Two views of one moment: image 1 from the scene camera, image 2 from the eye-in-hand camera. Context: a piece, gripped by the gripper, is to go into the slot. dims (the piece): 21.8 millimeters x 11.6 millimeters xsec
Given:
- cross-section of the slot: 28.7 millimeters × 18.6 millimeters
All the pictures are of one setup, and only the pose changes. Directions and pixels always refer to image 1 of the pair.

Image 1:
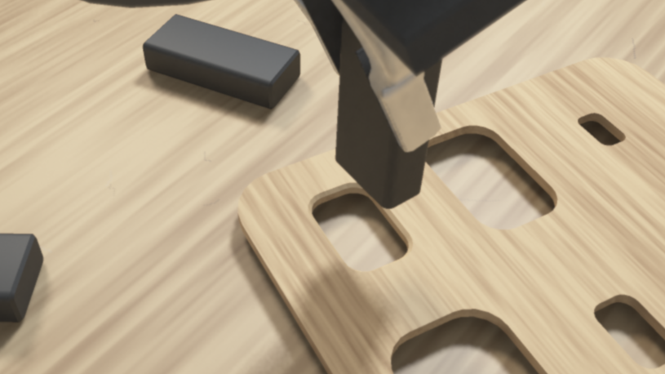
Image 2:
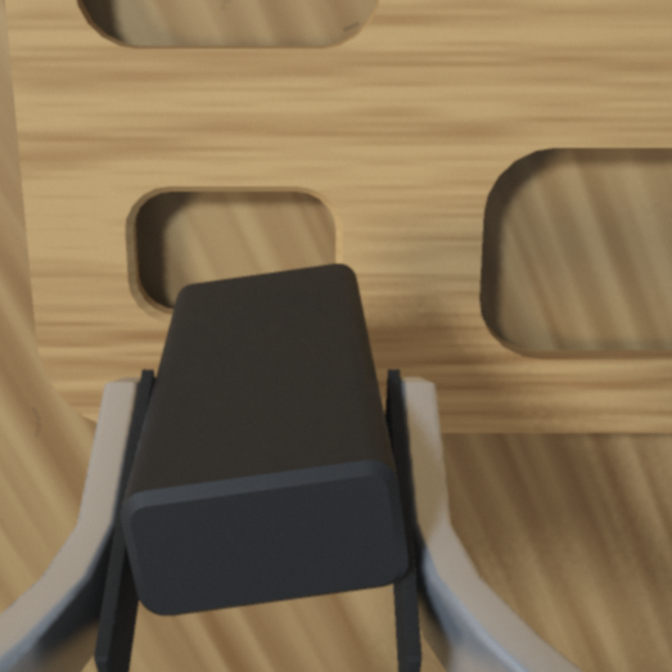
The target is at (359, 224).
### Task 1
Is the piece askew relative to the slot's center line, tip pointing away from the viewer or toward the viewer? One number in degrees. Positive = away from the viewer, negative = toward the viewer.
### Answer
2

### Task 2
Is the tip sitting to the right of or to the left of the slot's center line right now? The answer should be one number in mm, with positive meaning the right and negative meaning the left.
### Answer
3.6

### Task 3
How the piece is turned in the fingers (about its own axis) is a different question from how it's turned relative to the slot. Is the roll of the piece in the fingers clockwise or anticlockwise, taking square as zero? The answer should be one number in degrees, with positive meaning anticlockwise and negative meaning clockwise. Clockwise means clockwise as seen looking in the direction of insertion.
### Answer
8

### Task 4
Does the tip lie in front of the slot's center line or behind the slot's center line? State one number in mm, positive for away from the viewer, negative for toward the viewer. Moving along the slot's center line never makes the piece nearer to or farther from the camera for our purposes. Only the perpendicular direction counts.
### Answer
-5.0

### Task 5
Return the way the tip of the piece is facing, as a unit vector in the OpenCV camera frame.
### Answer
[-0.01, 0.70, 0.72]

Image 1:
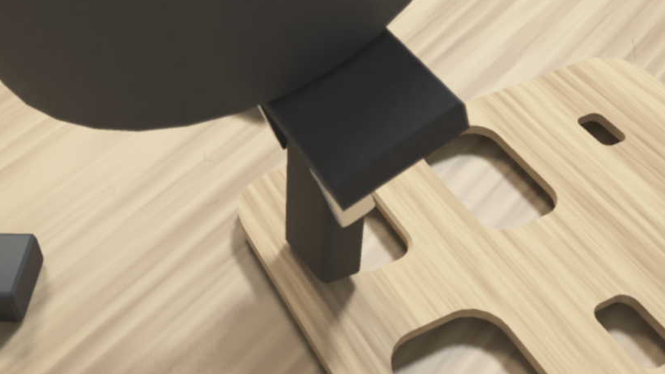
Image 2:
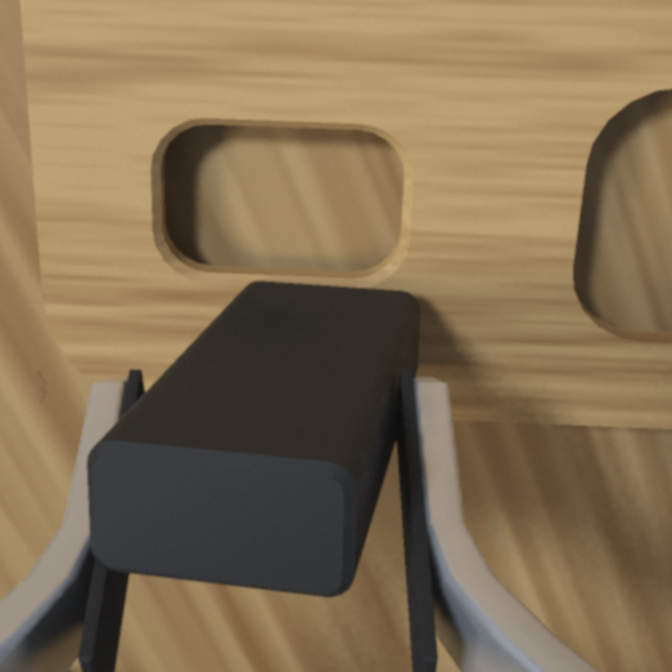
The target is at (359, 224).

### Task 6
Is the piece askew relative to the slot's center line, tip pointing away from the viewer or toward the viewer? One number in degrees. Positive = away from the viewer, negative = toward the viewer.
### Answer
-12

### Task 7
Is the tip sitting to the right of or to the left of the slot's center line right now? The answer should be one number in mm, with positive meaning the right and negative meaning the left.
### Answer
-9.6

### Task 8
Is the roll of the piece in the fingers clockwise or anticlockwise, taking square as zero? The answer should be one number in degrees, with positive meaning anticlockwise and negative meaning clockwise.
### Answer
-1

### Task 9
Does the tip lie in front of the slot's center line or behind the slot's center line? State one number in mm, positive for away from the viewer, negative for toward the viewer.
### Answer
-13.0

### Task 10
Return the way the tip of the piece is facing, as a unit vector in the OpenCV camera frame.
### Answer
[-0.03, 0.84, 0.54]

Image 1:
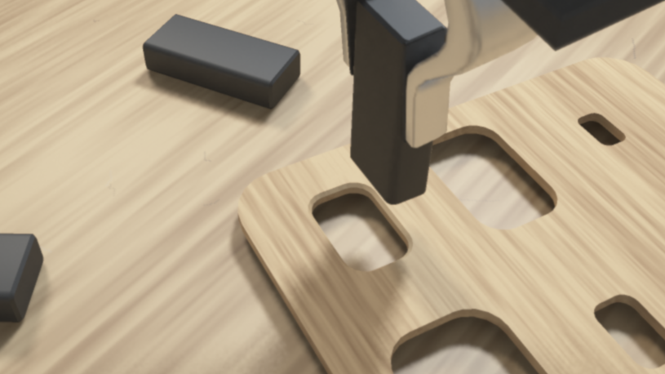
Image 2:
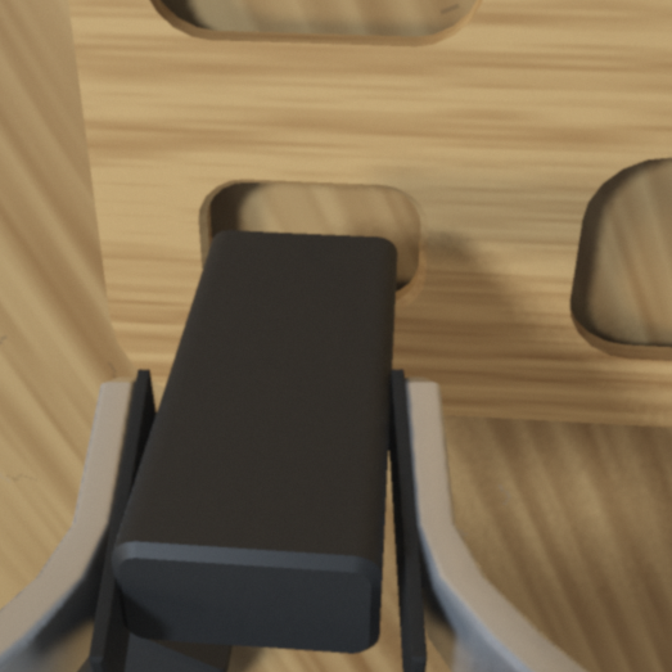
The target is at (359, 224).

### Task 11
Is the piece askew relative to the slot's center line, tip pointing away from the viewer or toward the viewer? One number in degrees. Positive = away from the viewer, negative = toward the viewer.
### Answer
0

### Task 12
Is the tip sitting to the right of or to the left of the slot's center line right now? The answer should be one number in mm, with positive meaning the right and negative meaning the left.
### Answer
6.2

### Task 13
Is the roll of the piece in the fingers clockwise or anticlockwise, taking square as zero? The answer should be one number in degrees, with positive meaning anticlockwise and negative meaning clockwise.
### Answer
0

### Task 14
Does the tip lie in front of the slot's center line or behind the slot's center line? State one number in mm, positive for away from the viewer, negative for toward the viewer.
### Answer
3.5

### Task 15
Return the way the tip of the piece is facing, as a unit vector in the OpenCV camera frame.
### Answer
[0.00, 0.72, 0.70]
